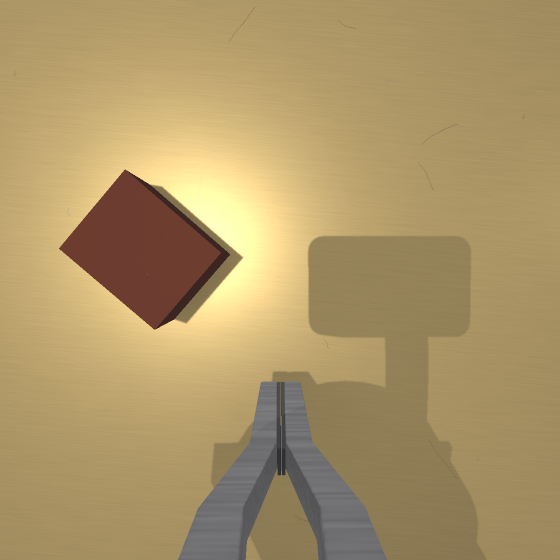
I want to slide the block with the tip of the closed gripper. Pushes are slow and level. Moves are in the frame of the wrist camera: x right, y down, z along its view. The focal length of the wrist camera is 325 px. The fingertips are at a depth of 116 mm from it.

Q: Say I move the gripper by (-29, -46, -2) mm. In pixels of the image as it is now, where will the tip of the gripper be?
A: (198, 264)

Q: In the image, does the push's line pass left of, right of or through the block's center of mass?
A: Right of it

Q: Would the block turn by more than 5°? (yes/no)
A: yes

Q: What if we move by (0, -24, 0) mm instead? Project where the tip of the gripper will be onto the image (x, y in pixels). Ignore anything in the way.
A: (280, 326)
